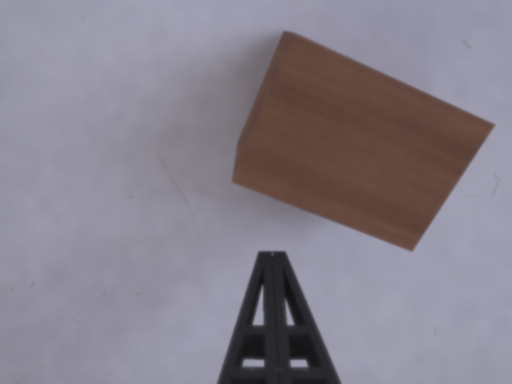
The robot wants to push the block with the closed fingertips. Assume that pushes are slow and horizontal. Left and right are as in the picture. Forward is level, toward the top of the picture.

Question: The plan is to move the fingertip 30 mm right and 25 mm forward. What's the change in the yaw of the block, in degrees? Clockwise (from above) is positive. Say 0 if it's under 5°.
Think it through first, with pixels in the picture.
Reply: The push goes from (271, 260) to (391, 175).
In the picture, it goes mostly right.
The center of mass is at (344, 134). Projected to the push's height, it's at (349, 140).
The push's line passes below the center of mass.
Pushing right, below the center of mass, turns it counterclockwise.
Answer: -34

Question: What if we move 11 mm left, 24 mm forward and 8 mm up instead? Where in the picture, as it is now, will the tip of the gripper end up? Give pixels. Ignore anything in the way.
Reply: (226, 190)

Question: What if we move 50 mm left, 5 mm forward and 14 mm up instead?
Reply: (66, 272)
